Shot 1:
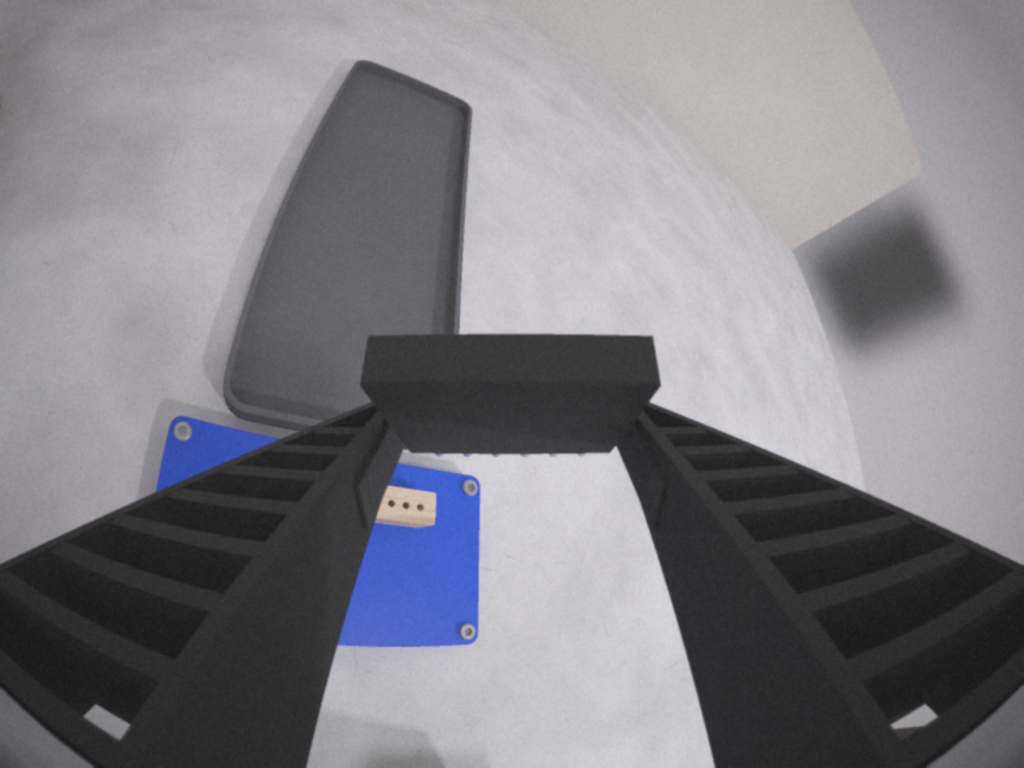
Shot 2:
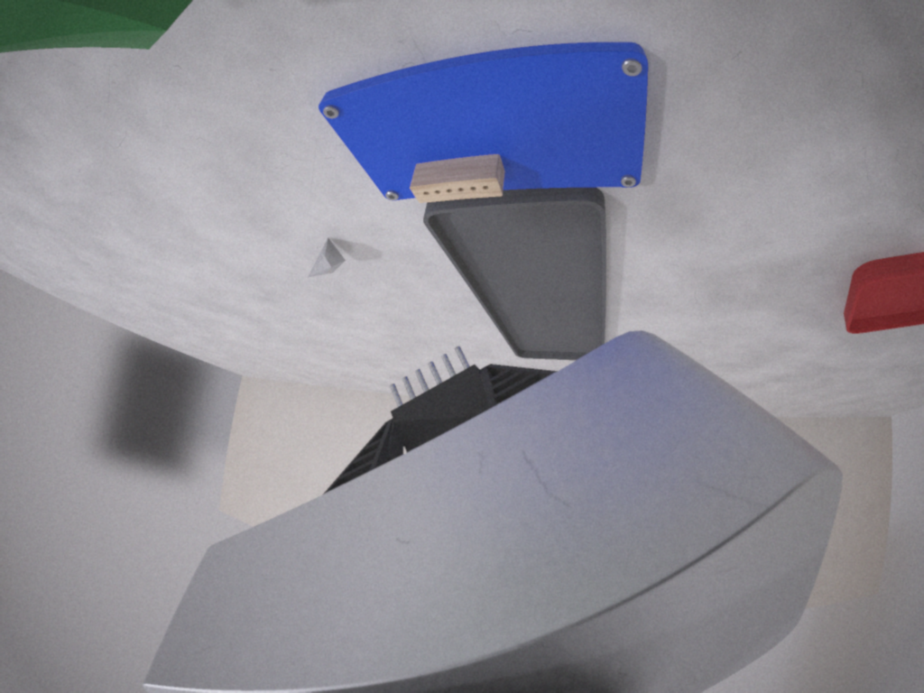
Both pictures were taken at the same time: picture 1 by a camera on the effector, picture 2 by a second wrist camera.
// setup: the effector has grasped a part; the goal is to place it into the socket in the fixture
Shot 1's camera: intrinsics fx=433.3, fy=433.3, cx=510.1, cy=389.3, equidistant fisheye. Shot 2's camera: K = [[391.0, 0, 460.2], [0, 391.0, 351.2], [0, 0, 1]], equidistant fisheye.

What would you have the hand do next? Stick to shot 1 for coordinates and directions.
Swing the part's rear end 15° toward the bottom of the picture and 31° to the far side, pivoting on its leading end. Then push it straight in.
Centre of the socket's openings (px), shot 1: (384, 502)
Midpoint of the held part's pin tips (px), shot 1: (510, 451)
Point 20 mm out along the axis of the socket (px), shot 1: (405, 493)
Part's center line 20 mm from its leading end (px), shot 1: (510, 411)
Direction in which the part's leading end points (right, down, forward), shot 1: [0.00, 0.41, 0.91]
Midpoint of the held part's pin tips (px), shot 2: (424, 366)
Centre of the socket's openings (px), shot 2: (455, 190)
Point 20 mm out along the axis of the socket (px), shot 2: (447, 230)
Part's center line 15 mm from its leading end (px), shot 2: (441, 406)
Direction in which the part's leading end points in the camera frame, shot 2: [-0.41, -0.82, 0.41]
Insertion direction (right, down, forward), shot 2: [0.14, -0.95, 0.27]
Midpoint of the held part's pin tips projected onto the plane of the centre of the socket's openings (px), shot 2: (455, 190)
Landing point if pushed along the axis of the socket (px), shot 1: (384, 502)
